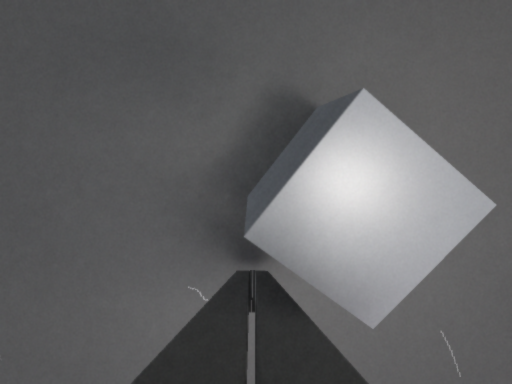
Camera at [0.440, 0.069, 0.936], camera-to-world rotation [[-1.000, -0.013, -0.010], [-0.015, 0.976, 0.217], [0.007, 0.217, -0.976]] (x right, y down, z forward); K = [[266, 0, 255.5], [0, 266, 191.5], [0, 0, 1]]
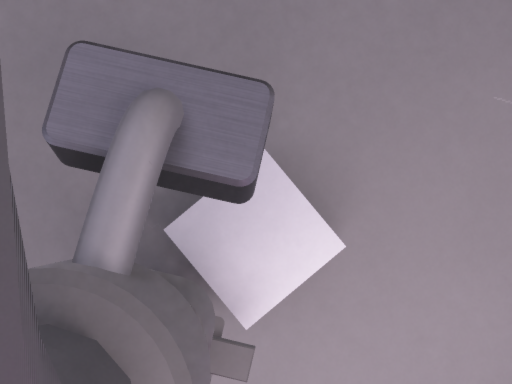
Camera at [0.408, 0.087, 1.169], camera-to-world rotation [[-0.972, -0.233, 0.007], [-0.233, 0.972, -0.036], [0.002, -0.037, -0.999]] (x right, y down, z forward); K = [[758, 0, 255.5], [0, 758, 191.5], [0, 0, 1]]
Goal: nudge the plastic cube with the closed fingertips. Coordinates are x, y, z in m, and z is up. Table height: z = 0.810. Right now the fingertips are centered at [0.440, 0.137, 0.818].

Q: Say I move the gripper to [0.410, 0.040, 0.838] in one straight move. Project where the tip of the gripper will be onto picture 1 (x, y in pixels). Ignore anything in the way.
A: [345, 45]

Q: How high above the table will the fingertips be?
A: 0.028 m

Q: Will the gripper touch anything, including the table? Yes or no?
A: Yes

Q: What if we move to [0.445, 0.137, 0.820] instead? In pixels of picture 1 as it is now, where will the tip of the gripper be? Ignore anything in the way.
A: [243, 275]
